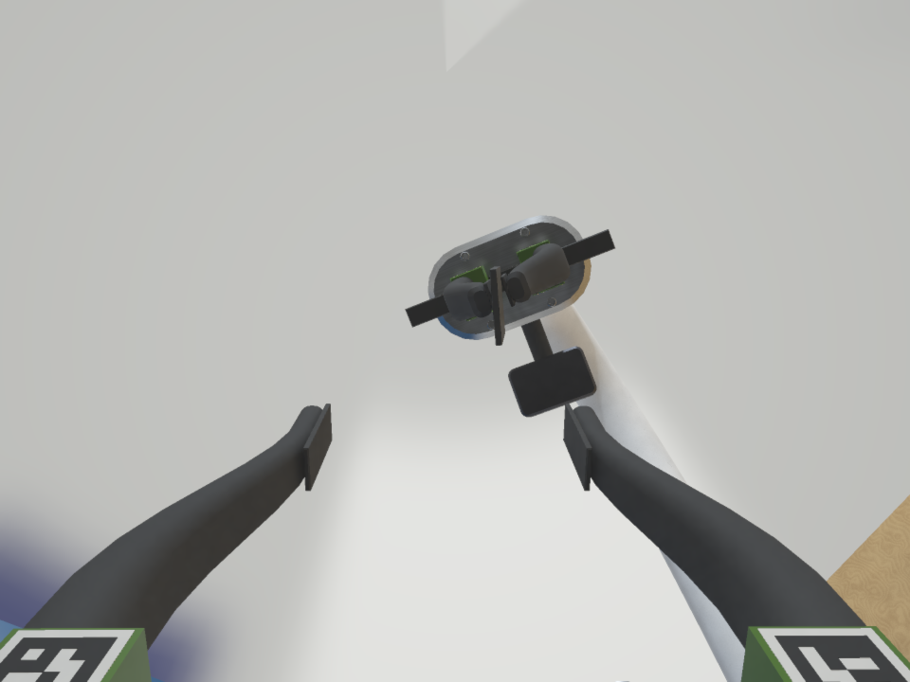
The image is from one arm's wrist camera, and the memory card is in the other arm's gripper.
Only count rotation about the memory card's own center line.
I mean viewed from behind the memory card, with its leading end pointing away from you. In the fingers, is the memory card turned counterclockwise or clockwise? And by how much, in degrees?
counterclockwise, 17°
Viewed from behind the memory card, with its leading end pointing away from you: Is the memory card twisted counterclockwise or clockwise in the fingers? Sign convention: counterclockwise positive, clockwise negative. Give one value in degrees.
17
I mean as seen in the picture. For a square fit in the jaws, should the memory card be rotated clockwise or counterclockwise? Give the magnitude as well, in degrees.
counterclockwise, 17°
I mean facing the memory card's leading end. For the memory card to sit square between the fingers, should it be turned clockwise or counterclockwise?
counterclockwise
